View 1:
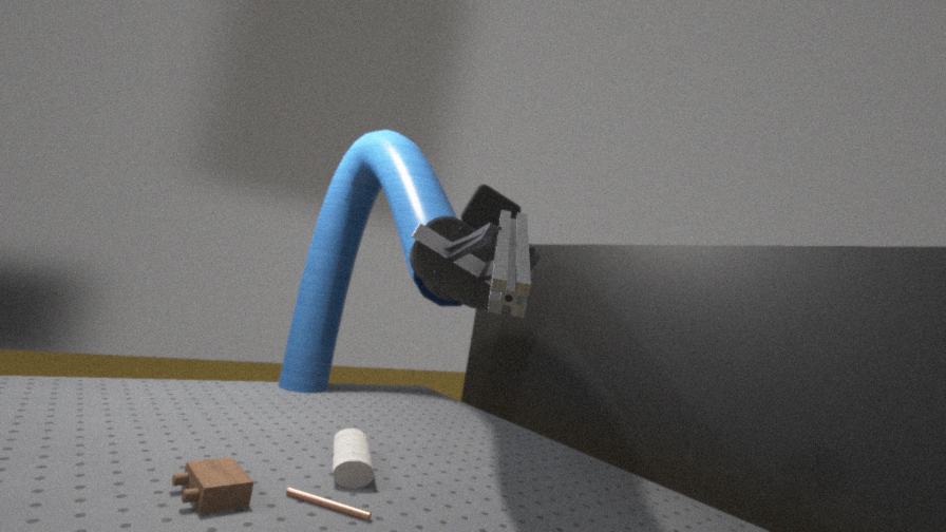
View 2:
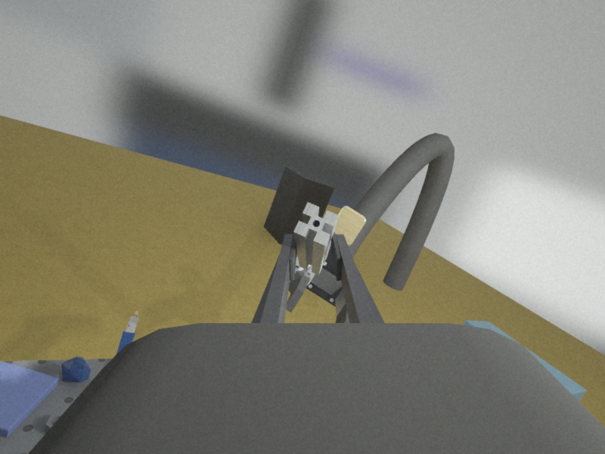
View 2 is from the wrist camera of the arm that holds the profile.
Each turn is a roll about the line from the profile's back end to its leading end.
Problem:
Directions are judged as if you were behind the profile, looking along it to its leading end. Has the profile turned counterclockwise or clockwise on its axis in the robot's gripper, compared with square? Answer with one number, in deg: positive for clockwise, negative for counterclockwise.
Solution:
24.1

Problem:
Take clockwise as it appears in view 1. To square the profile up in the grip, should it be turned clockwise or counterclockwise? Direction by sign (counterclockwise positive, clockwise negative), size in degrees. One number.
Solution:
-24.1
